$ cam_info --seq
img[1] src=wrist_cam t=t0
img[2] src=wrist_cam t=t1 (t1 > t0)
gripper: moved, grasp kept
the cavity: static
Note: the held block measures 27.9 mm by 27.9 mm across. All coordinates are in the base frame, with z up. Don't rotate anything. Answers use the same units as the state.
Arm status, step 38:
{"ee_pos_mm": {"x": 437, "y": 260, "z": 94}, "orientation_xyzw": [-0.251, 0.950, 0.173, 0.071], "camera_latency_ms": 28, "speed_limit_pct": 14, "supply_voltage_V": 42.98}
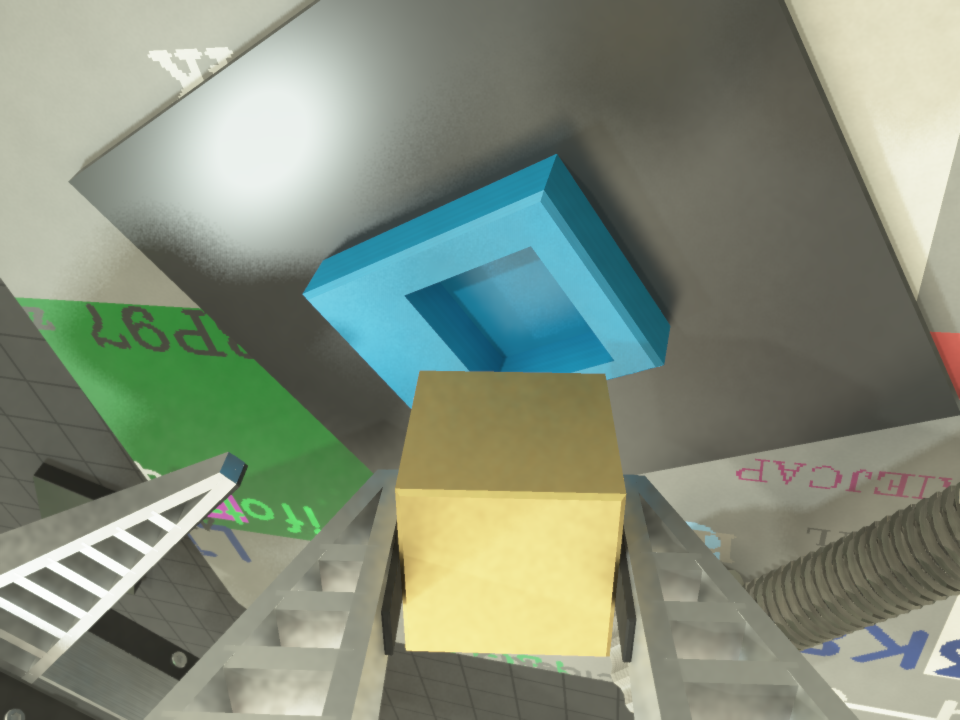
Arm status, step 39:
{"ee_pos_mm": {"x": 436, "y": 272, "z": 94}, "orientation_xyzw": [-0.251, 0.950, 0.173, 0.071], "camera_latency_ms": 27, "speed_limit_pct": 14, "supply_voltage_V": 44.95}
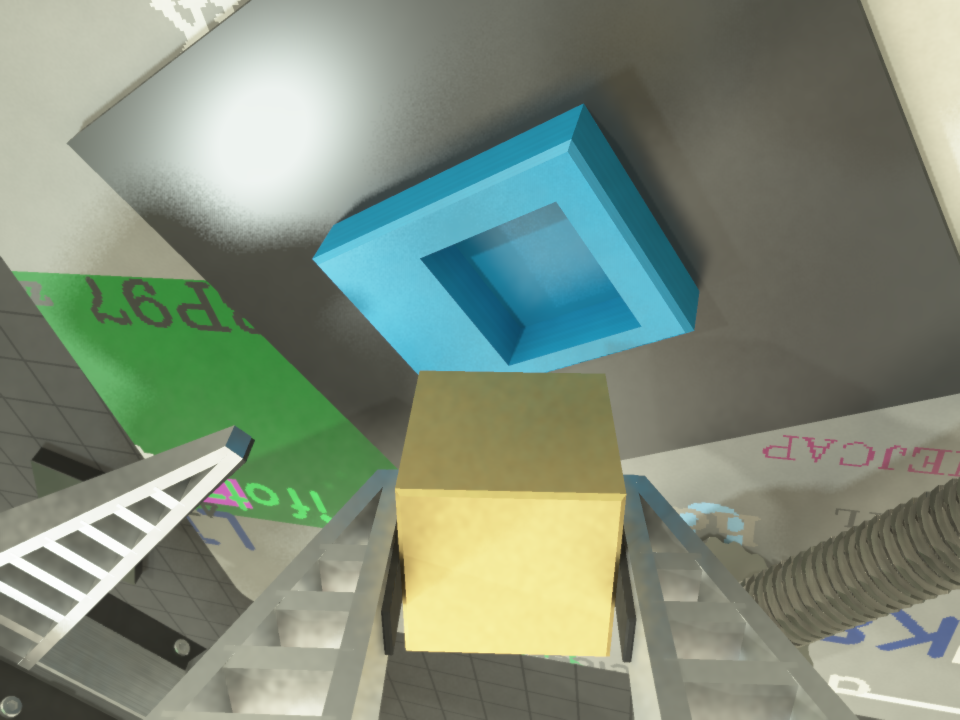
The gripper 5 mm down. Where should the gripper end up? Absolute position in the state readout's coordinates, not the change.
{"x": 436, "y": 272, "z": 89}
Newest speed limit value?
14%
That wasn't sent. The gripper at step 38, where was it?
{"x": 437, "y": 260, "z": 94}
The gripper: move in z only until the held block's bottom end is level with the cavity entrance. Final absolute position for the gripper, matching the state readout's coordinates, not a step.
{"x": 436, "y": 272, "z": 55}
